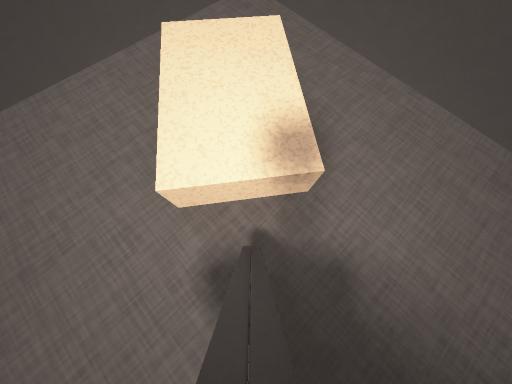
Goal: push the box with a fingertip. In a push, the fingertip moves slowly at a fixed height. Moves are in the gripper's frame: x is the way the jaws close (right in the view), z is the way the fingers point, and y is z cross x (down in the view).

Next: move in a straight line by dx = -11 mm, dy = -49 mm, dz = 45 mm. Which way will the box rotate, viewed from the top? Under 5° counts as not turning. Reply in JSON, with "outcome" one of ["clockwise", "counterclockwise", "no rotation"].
{"outcome": "no rotation"}
